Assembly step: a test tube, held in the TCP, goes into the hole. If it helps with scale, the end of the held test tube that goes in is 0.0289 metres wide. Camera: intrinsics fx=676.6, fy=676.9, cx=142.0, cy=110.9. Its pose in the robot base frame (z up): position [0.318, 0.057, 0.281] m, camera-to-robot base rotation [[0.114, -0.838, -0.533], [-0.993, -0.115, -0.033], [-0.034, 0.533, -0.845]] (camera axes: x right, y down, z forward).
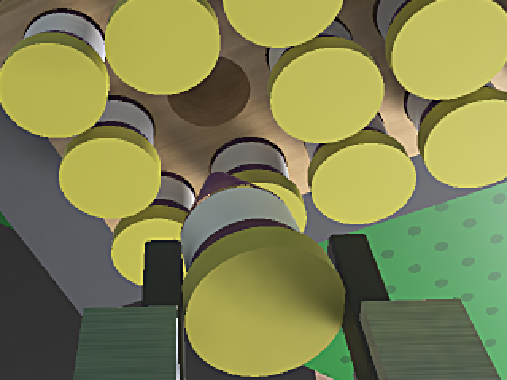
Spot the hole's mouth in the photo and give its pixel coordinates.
[208, 92]
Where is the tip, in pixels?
[217, 182]
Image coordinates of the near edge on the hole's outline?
[205, 55]
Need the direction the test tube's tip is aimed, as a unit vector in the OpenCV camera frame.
[-0.08, -0.41, 0.91]
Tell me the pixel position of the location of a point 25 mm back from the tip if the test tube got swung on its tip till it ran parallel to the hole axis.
[223, 243]
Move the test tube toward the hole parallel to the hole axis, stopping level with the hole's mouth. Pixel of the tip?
[207, 79]
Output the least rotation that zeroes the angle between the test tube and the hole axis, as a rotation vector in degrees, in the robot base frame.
[-6, -9, 0]
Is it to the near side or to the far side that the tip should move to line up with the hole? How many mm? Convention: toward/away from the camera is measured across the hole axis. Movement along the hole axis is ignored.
5.0 mm to the far side
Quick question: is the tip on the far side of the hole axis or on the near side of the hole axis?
near side
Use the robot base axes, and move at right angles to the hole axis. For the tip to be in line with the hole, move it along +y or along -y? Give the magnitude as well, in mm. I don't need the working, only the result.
1.1 mm -y
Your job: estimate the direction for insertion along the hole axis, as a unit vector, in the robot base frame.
[0.00, 0.00, -1.00]
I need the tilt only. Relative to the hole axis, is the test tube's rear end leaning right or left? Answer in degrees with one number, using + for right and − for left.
8
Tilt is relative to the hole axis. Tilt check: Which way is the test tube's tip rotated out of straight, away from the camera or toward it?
The tip is rotated 7° away from the camera.
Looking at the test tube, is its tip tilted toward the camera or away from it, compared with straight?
away
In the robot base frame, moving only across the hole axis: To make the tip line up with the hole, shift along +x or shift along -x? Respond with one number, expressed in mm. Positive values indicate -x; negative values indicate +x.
4.9
